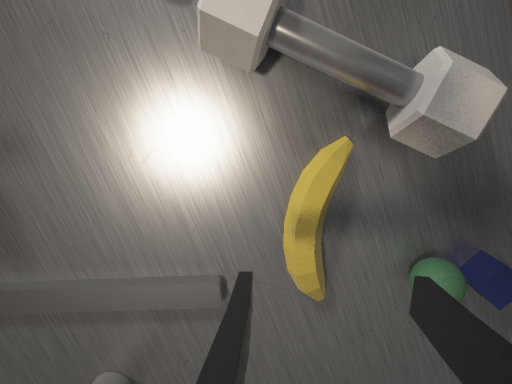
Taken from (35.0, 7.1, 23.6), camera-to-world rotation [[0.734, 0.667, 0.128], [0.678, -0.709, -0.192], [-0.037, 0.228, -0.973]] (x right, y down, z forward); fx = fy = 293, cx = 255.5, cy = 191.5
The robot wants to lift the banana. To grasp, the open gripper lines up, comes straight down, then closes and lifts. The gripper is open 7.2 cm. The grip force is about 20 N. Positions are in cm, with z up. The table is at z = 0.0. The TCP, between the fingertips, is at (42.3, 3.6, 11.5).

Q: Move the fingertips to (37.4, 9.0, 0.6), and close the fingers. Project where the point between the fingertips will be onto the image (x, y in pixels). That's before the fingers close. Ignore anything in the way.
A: (307, 125)

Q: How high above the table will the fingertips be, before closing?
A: 0.6 cm

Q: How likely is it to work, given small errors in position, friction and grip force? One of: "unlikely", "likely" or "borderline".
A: unlikely
